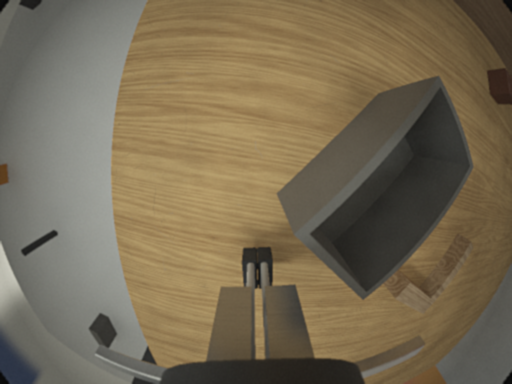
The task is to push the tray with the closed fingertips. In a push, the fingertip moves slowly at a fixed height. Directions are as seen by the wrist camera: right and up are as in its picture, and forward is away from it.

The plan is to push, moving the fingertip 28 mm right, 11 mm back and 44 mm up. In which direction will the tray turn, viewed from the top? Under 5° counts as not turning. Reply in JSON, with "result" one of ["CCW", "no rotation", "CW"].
{"result": "CW"}

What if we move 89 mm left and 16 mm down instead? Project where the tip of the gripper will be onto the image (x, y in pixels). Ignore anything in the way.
(138, 271)

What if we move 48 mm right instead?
(328, 258)
